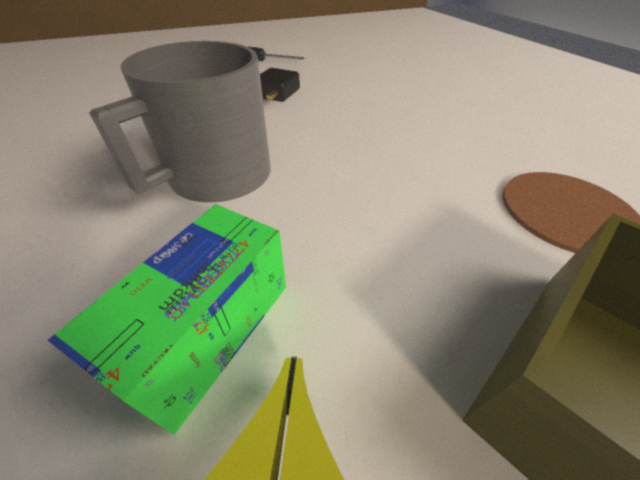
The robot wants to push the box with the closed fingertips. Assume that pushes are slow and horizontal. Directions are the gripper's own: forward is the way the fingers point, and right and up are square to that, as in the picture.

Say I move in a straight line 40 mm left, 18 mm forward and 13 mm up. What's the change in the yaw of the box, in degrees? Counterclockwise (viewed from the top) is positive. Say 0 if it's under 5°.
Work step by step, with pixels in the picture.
The push goes from (294, 367) to (214, 320).
In the picture, it goes mostly left.
The center of mass is at (197, 307). Projected to the push's height, it's at (199, 312).
The push's line passes through the center of mass.
Pushing left, through the center of mass, slides it with almost no turn.
Answer: 0

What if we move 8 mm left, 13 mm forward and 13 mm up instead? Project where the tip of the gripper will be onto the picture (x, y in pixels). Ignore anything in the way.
(278, 326)

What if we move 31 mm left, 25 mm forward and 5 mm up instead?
(237, 329)
